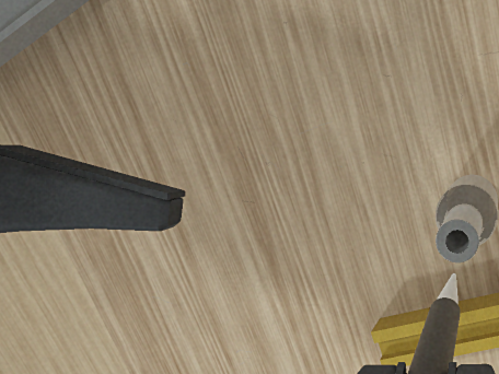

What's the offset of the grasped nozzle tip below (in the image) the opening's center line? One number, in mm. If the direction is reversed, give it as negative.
+6.3
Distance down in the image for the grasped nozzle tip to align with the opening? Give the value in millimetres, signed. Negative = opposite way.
-6.3
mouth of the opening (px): (457, 241)
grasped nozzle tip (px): (454, 275)
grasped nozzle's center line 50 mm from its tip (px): (435, 350)
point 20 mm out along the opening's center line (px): (451, 257)
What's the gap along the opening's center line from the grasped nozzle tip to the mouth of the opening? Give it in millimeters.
Can't tell exactly when looking along the axis: roughly 4 to 19 mm. A side view would help.
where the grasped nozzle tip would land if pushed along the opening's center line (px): (457, 264)
